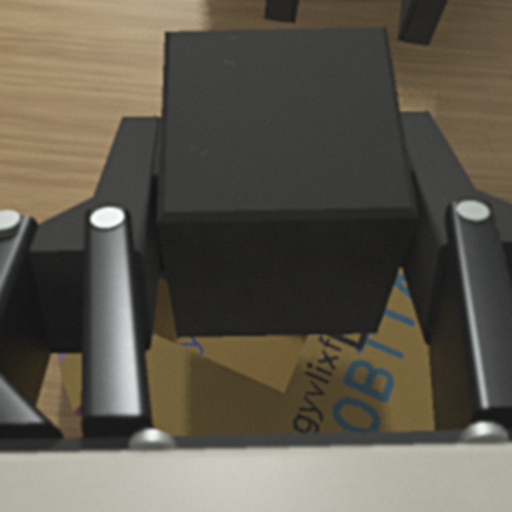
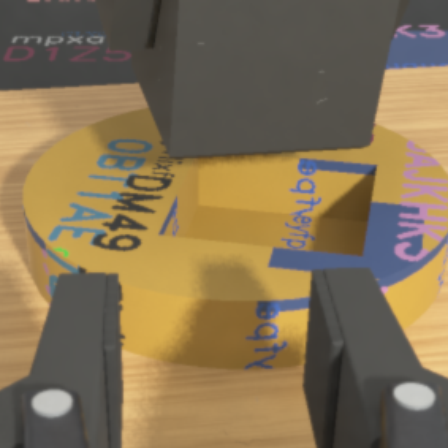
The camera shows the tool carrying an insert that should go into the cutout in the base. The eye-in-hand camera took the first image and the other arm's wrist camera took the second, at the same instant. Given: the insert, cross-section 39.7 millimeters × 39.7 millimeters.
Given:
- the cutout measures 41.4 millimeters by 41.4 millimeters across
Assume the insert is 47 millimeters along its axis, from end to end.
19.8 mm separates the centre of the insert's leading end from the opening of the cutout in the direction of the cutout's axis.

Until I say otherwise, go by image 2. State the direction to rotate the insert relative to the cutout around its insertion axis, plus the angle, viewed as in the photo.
clockwise, 25°
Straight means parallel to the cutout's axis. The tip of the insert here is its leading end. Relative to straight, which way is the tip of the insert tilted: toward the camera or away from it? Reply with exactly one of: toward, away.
away
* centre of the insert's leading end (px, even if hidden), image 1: (272, 250)
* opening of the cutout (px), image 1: (236, 276)
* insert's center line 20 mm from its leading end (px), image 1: (275, 200)
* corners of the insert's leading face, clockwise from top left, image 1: (185, 179), (351, 176), (369, 330), (183, 334)
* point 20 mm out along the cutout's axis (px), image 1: (240, 239)
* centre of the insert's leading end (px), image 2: (243, 108)
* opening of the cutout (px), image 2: (273, 197)
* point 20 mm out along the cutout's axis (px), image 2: (278, 109)
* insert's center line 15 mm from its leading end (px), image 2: (251, 37)
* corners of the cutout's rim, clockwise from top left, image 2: (198, 149), (377, 164), (362, 256), (158, 234)
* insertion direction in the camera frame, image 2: [0.01, 0.79, 0.61]
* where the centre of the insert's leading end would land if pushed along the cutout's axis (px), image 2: (240, 196)
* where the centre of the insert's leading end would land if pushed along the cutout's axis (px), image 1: (265, 286)
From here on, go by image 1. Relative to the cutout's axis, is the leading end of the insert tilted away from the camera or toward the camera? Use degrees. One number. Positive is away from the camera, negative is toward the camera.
-4
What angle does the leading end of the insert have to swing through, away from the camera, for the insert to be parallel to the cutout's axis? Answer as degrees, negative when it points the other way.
4
